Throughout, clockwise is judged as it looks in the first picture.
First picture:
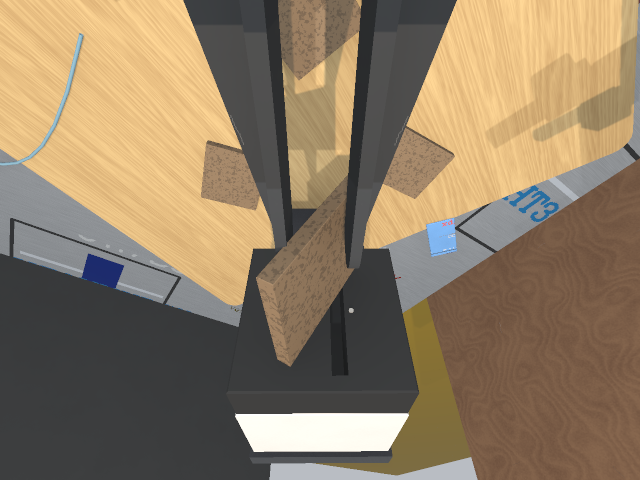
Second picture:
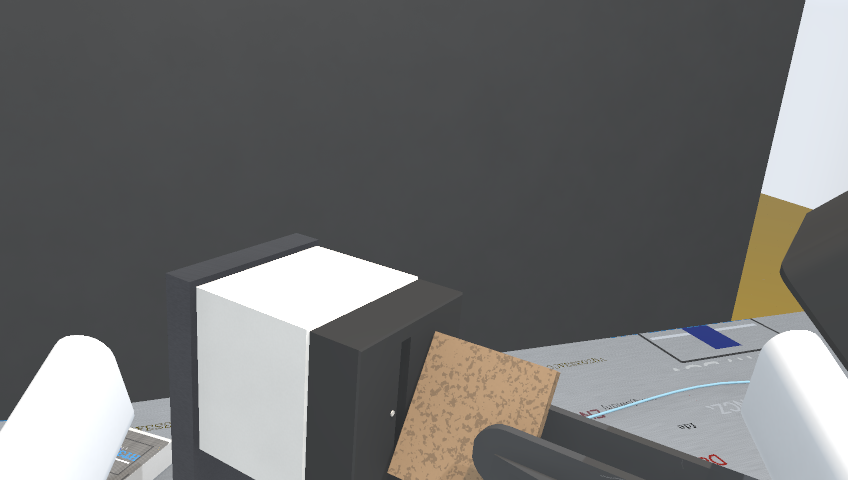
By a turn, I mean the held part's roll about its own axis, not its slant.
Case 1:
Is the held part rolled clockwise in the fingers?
yes
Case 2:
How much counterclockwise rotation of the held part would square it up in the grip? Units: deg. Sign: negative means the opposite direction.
30
